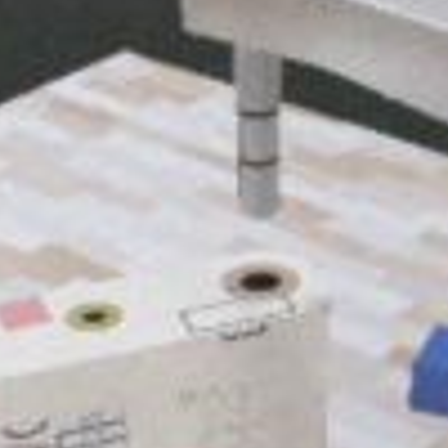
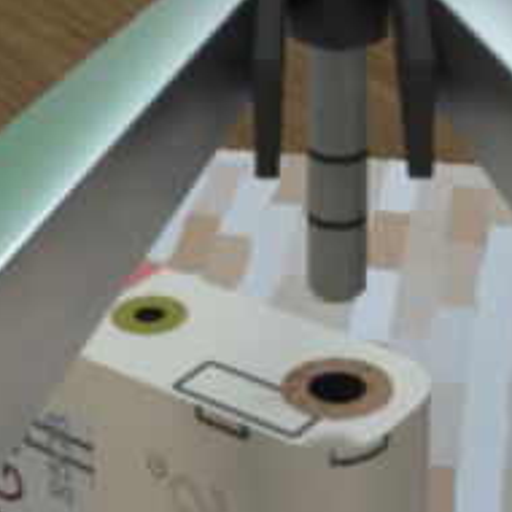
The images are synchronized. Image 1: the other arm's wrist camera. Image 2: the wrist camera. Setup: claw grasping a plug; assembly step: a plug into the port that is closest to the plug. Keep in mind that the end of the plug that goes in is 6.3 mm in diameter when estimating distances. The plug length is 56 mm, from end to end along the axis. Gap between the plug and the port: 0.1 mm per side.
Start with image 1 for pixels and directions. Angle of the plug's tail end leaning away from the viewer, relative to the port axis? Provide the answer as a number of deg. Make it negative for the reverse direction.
0

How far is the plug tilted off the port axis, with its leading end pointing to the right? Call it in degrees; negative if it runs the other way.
0
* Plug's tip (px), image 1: [260, 213]
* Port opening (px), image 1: [260, 282]
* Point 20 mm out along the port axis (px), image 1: [258, 162]
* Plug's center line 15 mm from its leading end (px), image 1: [258, 120]
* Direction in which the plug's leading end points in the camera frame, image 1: [0.06, 0.81, 0.59]
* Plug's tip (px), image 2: [337, 292]
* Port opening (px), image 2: [337, 388]
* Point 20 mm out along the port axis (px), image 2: [337, 223]
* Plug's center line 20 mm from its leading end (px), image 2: [338, 121]
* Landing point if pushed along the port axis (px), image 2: [336, 388]
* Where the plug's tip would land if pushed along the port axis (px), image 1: [261, 282]
